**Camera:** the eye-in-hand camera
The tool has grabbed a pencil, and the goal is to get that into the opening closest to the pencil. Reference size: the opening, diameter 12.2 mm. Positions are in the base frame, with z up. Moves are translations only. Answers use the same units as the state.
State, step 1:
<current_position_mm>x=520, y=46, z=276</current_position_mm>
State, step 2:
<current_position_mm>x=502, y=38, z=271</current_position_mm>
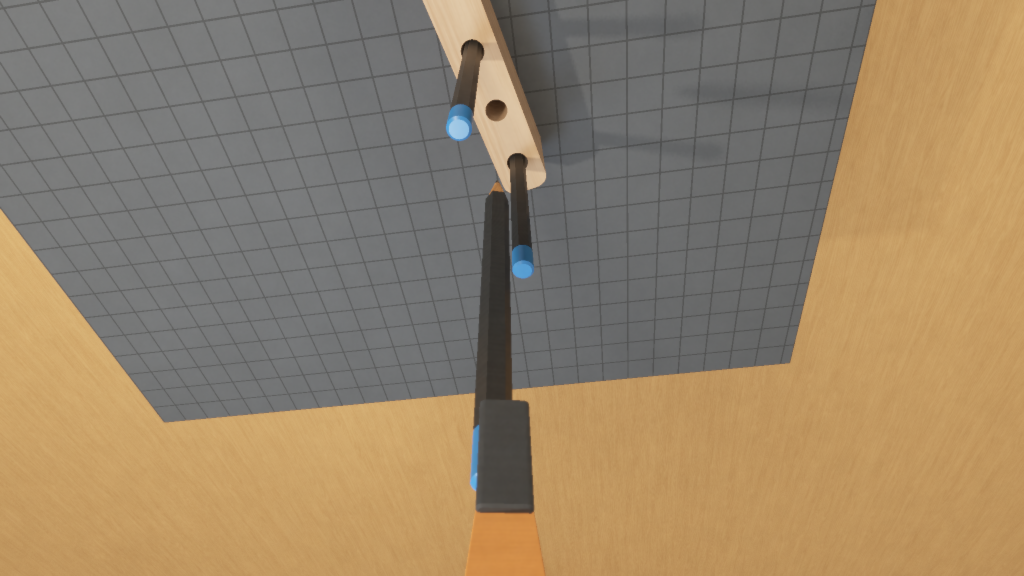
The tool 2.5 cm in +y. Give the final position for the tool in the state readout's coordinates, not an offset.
x=502, y=63, z=271
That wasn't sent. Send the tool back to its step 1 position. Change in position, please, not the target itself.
x=18, y=8, z=5
